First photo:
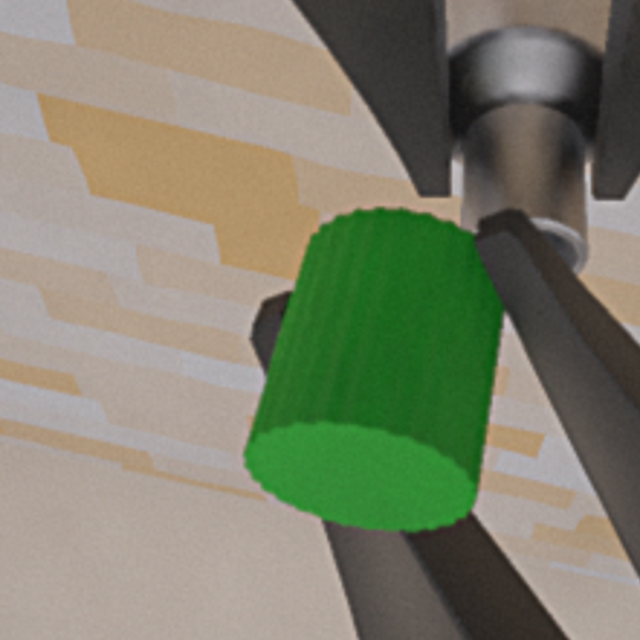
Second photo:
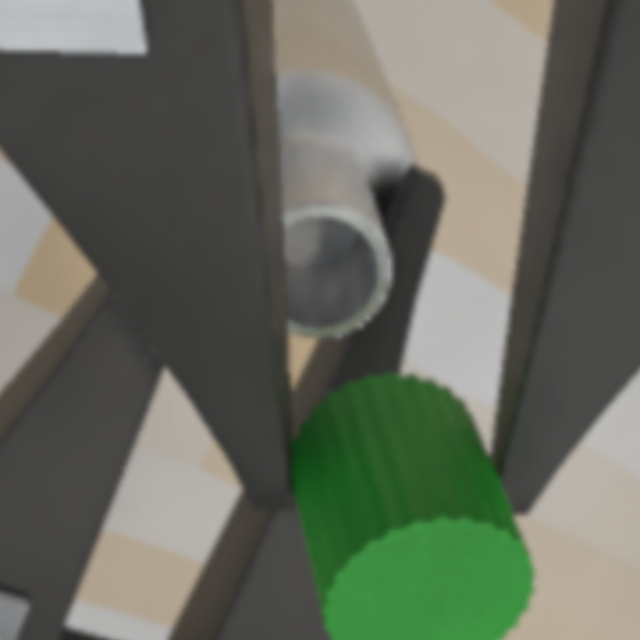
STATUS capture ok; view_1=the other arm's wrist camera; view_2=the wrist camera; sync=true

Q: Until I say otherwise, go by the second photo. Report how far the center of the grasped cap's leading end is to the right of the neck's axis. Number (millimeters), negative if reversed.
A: 2.8
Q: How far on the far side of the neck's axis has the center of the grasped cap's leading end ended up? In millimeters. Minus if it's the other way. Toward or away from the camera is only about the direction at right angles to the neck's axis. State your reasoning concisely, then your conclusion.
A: The second photo: leading end at [384, 454], neck at [320, 273]
The first photo: leading end at [407, 274], neck at [524, 259]
Let g be the gap along the axis, d the offset away from the second photo's camera, and s the offset to the right in the second photo
s ≈ 2.8 mm
In the second photo it looks 20.6 mm out along the axis: 0.41 g + 0.91 d - 0.02 s = 20.6
In the first photo it looks 1.6 mm out along the axis: 0.82 g - 0.47 d + 0.32 s = 1.6
Solving: g = 11.0 mm, d = 17.7 mm
=> 17.7
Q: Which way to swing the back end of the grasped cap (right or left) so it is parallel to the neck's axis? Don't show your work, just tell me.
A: left
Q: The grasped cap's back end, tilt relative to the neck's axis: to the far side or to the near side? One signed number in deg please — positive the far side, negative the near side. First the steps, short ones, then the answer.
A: Leading end at [384, 454]
20 mm back along its center line: [422, 573]
If it were straight, that would be at [408, 558]
The difference has a component of 18.5 px to the far side
At about 7.74 px/mm, that's 18.5 / 7.74 = 2.4 mm
Its back end leans asin(2.4 / 20) = 7° that way, so its leading end points to the near side
=> 7
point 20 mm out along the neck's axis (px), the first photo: [524, 406]
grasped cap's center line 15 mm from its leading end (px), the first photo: [379, 396]
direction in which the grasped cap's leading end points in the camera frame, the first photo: [0.11, -0.80, 0.59]
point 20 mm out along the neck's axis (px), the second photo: [336, 358]
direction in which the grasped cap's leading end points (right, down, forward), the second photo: [-0.20, -0.71, 0.67]
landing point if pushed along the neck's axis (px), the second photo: [373, 406]
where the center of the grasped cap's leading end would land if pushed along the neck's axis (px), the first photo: [413, 193]
